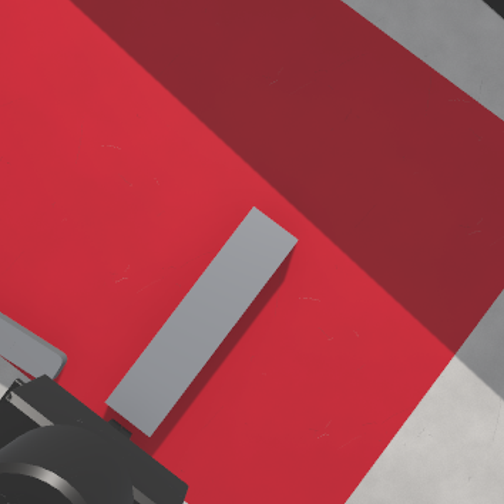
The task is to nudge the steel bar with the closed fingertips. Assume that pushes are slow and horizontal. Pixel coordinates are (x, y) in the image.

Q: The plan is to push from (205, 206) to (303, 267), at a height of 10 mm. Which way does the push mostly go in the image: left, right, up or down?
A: right

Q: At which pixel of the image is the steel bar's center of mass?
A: (203, 319)

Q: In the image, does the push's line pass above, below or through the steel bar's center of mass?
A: Above it

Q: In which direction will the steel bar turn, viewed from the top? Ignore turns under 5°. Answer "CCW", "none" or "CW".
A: CW
